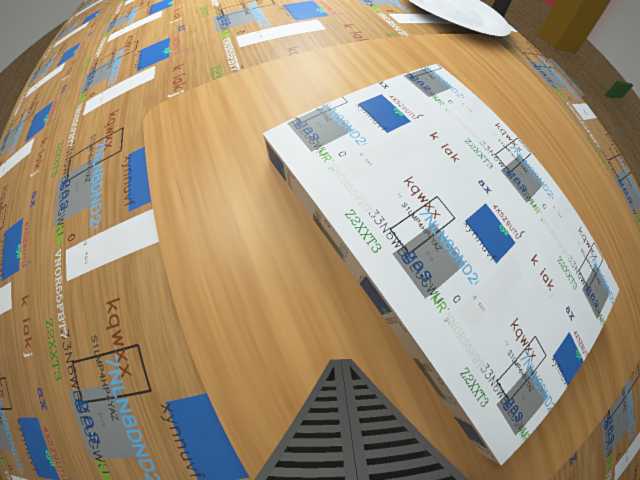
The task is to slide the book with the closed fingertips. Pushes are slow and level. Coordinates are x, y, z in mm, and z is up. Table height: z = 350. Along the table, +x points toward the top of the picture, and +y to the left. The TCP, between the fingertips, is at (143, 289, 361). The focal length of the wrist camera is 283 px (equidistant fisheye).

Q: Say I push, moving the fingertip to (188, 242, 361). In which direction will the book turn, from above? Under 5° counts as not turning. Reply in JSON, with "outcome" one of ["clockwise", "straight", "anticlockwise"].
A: {"outcome": "straight"}
